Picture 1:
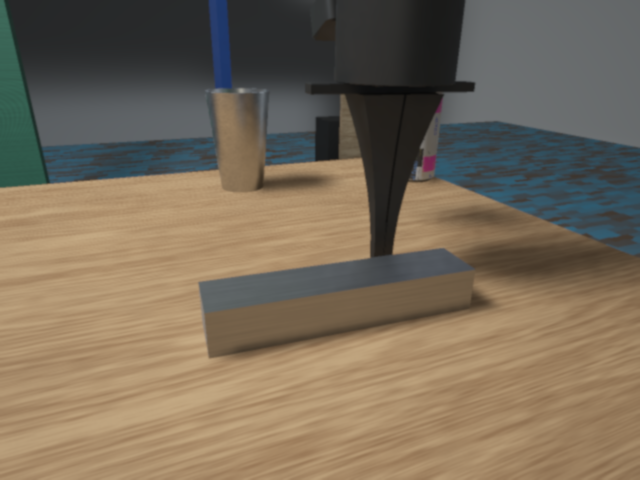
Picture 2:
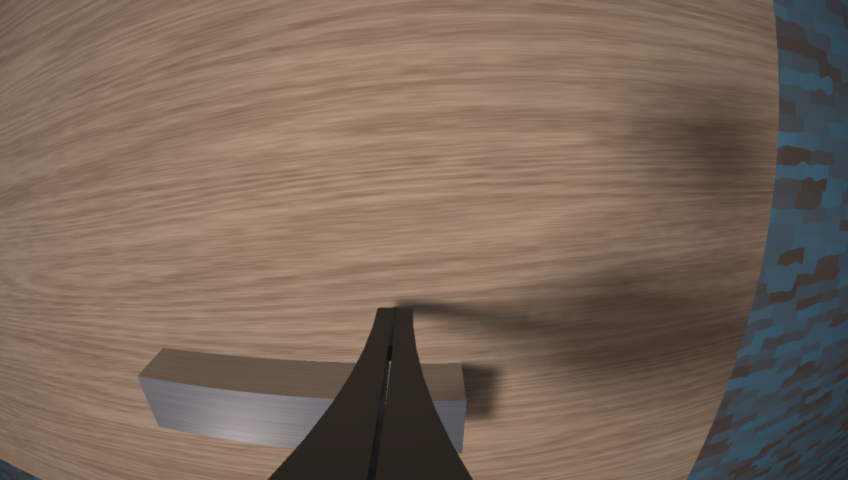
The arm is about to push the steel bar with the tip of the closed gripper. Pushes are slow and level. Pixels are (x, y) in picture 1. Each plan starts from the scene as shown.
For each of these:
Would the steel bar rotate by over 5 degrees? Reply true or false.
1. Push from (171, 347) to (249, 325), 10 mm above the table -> false
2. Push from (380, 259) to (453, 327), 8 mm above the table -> true
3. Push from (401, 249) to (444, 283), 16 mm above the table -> true
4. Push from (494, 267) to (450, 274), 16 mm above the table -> false
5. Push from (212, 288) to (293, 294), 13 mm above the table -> true
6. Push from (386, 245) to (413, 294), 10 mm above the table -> true
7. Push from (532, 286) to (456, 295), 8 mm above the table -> false
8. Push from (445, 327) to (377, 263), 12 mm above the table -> true
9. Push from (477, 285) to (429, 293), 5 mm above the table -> false
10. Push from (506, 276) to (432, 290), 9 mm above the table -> false
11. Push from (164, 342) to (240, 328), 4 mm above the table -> false
